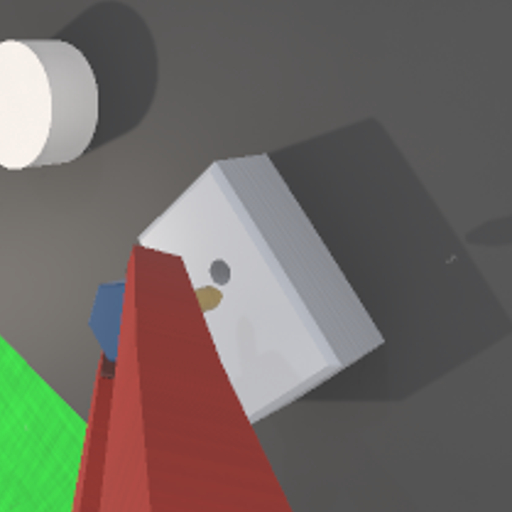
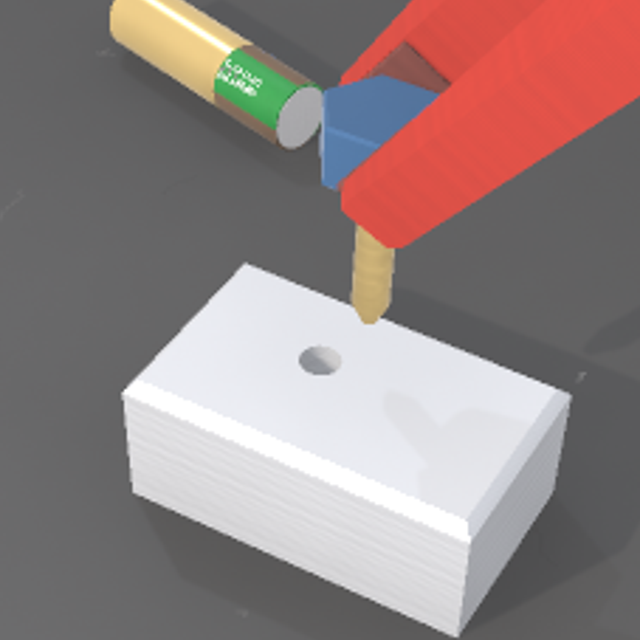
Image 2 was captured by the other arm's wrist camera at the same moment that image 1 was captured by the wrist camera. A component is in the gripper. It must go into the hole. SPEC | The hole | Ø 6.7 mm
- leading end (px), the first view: [218, 295]
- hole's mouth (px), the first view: [220, 272]
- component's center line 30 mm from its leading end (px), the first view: [137, 318]
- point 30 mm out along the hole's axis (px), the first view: [139, 297]
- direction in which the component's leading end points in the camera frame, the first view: [0.64, -0.10, 0.76]
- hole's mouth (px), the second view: [320, 360]
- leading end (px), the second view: [368, 319]
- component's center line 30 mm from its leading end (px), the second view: [383, 147]
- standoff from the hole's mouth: 9 mm
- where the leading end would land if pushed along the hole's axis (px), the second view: [366, 363]
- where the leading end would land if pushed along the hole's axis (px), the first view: [240, 287]
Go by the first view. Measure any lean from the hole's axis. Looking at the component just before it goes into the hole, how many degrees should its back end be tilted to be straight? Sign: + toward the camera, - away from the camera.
-3°
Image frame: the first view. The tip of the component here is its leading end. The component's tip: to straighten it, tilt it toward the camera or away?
Toward, by 3°.
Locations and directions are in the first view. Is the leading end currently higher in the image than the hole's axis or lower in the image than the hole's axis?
lower
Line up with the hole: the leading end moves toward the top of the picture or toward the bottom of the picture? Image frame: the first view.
up
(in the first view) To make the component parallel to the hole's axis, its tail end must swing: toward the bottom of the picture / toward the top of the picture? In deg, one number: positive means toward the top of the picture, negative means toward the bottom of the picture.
-1
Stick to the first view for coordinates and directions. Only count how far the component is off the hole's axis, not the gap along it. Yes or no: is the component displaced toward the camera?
Yes
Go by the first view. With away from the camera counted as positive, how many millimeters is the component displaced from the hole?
-5 mm
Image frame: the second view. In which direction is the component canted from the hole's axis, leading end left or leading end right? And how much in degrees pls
left, 1°
